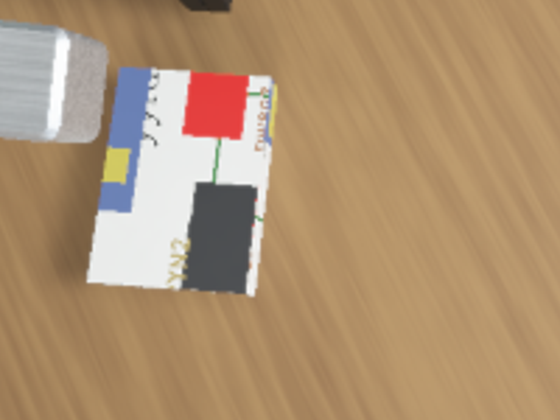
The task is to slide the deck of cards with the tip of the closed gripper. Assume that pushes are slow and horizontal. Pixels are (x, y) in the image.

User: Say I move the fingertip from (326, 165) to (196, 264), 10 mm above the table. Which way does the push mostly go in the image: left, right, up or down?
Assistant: left

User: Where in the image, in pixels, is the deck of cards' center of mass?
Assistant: (187, 180)

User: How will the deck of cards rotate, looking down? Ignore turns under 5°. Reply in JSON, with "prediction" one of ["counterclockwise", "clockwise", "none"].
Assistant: {"prediction": "clockwise"}
